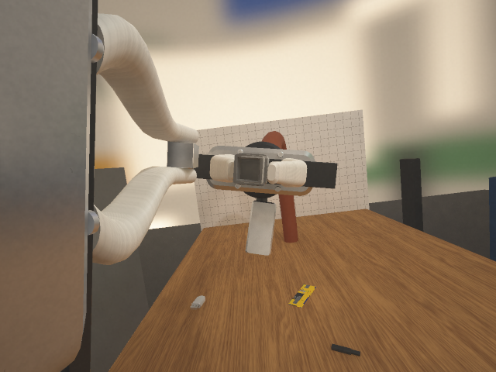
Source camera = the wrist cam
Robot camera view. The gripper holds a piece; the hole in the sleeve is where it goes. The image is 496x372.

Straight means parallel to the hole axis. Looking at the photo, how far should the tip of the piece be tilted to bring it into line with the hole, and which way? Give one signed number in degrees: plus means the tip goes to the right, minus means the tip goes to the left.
15°
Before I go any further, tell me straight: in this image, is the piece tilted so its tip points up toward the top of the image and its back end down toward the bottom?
Yes
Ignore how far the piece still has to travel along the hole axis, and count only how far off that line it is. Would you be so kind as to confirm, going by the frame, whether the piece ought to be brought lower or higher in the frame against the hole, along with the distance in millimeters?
Lower, 7 mm
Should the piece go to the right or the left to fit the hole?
It should go to the right.
